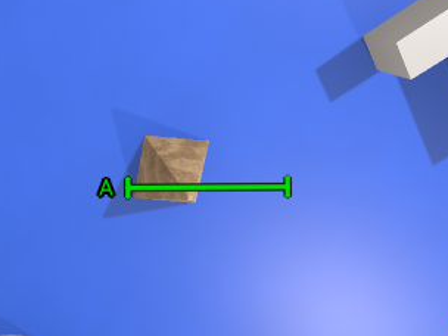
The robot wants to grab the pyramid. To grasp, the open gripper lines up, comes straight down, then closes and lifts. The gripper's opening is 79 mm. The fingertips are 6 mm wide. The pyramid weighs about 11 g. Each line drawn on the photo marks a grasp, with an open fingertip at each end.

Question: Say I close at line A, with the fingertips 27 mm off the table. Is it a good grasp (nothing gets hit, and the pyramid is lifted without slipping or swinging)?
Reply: Yes
